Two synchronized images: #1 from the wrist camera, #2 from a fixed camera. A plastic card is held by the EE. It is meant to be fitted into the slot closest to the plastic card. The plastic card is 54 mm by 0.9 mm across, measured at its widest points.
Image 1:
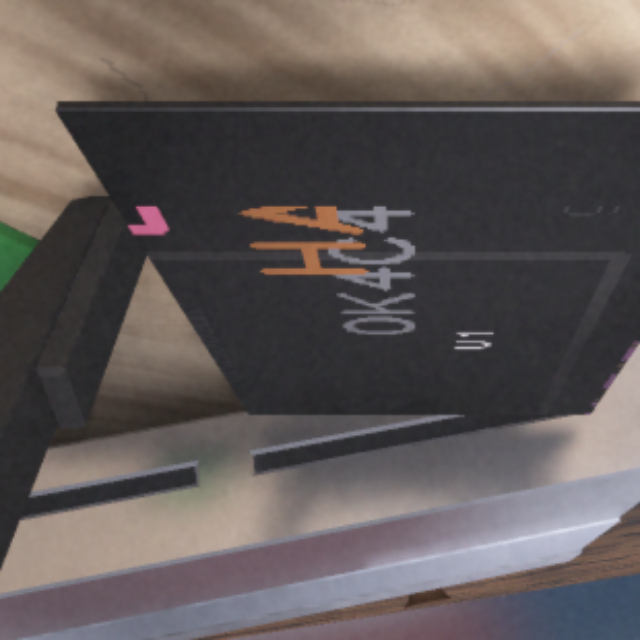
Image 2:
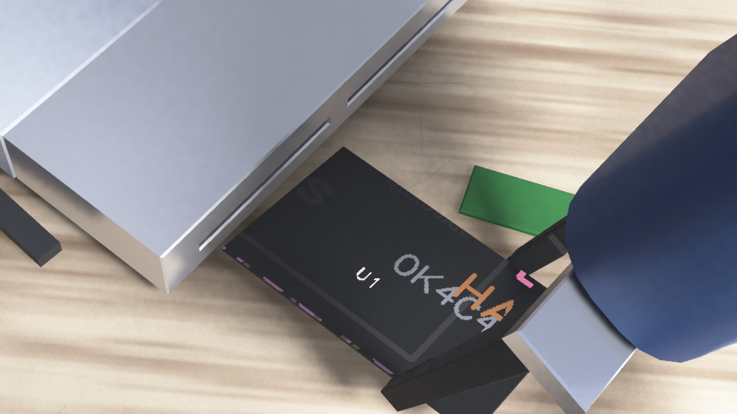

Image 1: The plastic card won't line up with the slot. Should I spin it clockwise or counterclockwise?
Spin it 11° counterclockwise.
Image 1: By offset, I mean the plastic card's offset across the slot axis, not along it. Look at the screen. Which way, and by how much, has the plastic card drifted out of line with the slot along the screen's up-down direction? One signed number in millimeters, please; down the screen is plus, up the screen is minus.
-1.4 mm
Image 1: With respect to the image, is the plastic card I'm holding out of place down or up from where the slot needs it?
up
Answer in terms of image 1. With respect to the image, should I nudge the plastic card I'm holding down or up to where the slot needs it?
down
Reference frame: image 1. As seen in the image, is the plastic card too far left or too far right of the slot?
Too far left
